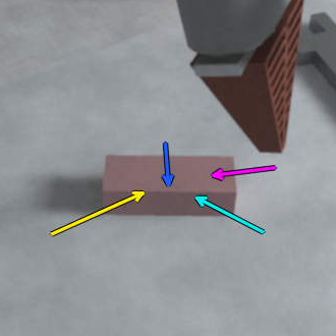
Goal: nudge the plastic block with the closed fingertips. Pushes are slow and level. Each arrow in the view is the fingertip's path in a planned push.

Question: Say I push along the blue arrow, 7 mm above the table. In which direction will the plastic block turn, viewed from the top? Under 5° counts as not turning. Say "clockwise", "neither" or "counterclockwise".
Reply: neither
